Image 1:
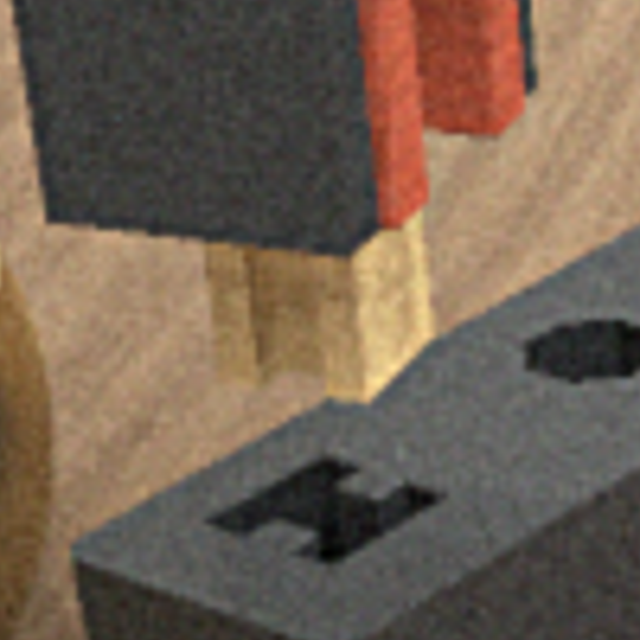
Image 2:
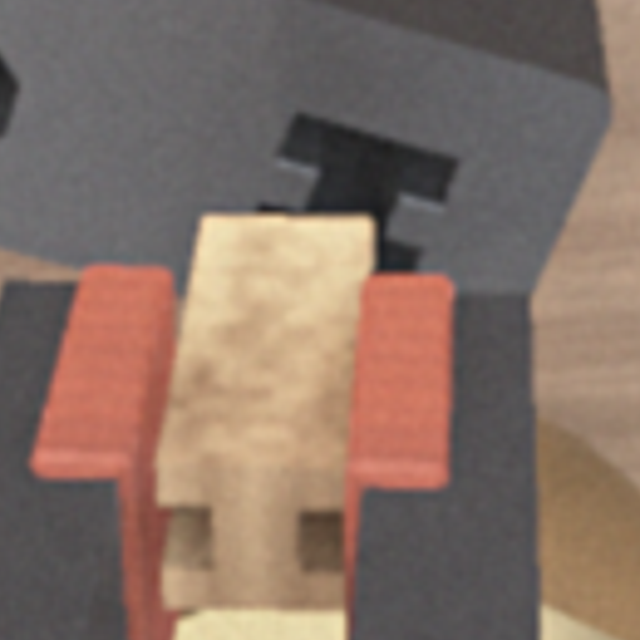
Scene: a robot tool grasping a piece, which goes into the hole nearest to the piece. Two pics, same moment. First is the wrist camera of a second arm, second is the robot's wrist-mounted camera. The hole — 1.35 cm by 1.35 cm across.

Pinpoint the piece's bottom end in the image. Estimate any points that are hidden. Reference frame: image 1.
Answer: (327, 360)
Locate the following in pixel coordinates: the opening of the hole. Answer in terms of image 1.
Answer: (325, 507)
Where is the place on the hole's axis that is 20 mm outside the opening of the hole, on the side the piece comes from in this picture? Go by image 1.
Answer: (291, 269)
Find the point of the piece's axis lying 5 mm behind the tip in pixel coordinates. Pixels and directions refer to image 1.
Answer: (320, 299)
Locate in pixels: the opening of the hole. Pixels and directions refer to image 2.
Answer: (351, 206)
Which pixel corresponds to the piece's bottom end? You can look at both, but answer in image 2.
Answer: (288, 286)
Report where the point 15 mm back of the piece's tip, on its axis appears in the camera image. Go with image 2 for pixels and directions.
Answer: (272, 410)
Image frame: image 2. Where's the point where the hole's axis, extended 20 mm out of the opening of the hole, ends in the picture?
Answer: (343, 361)
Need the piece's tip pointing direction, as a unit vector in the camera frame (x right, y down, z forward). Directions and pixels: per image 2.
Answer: [0.02, -0.54, 0.84]
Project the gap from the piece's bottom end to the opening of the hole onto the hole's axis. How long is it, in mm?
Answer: 10.5 mm
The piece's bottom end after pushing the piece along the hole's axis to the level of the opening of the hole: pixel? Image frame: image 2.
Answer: (295, 209)
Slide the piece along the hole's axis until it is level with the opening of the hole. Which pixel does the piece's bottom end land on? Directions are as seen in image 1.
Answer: (344, 481)
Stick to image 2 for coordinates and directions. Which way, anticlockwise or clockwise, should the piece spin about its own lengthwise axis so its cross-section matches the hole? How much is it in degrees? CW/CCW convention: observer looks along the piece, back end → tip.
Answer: clockwise, 18°
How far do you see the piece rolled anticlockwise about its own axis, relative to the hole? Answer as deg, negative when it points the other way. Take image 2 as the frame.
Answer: 18
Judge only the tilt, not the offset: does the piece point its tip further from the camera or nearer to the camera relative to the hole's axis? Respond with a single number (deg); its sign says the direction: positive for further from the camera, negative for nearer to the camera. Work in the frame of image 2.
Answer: 0
